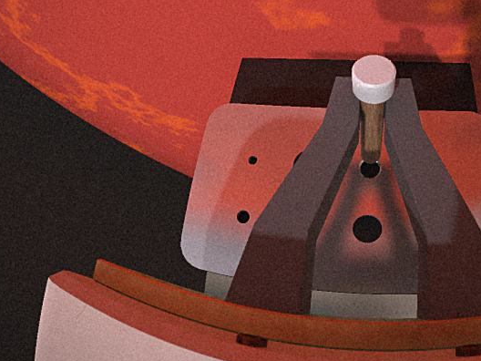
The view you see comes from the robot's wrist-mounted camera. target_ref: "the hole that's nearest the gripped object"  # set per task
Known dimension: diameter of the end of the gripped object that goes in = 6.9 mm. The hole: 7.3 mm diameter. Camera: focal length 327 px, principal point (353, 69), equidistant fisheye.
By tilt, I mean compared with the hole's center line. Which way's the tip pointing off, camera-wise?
Toward the camera.

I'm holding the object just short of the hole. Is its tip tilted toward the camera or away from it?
Toward the camera.

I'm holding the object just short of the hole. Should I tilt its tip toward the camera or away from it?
Away from the camera.

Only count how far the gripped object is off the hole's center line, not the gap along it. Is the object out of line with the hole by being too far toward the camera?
No

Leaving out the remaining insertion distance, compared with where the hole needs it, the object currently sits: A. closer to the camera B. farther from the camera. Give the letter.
B
